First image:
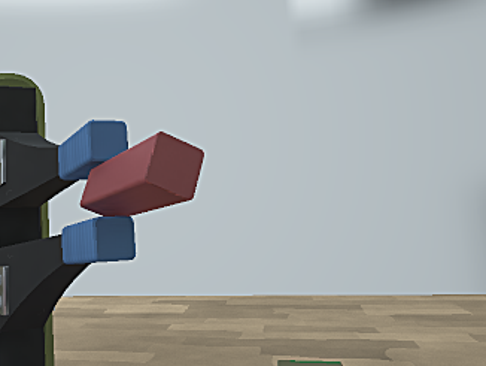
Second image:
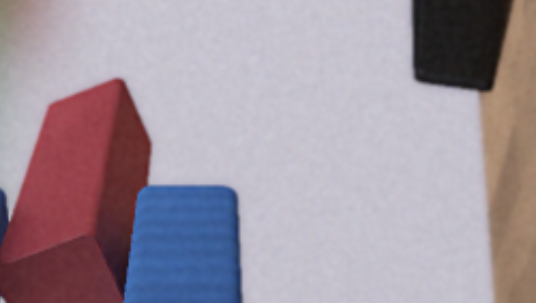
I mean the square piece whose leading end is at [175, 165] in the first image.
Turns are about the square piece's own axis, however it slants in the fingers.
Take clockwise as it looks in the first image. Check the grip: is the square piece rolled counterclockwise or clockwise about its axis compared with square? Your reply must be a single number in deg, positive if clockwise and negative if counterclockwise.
22
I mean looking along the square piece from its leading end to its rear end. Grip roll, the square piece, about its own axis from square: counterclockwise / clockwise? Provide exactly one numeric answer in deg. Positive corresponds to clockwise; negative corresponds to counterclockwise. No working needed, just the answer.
22
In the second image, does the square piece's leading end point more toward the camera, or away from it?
Away
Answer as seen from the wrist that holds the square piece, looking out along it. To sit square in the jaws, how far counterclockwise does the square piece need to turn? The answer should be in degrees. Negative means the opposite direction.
-22
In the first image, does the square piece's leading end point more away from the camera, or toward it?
Toward
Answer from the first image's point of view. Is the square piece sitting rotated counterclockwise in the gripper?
No
